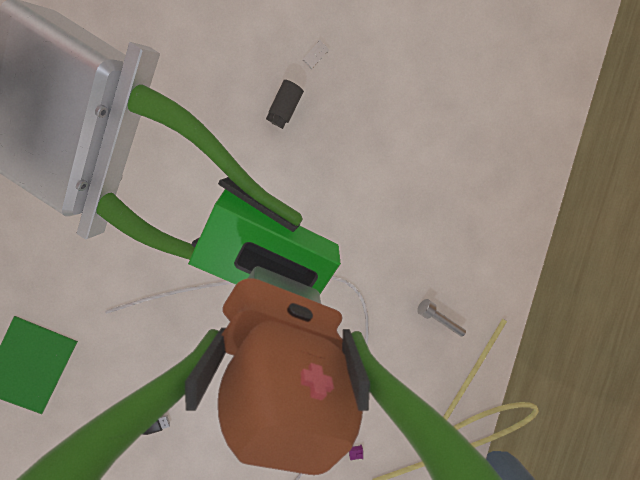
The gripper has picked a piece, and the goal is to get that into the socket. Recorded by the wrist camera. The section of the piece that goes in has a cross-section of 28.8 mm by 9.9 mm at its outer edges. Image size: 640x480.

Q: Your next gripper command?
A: Swing the piece's rear end 8 degrees left and 3 degrees toward the camera, pivoting on its tip. Twist it 3 degrees counterclockwise, as seen from its rear end. Shift the piece 3 mm left and 4 mm toward the camera. Then guide it straight in.
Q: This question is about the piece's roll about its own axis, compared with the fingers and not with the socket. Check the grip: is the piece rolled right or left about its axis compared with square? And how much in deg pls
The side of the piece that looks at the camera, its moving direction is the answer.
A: right, 30 degrees
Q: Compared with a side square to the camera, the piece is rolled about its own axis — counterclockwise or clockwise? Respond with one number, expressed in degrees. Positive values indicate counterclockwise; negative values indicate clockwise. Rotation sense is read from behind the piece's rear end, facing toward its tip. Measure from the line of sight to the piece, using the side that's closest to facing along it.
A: -33
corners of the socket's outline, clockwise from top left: (247, 242), (317, 274), (303, 295), (235, 265)
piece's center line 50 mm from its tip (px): (292, 401)
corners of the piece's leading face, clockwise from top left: (256, 265), (318, 290), (306, 306), (245, 283)
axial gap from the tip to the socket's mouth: 4 mm
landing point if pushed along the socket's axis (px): (283, 280)
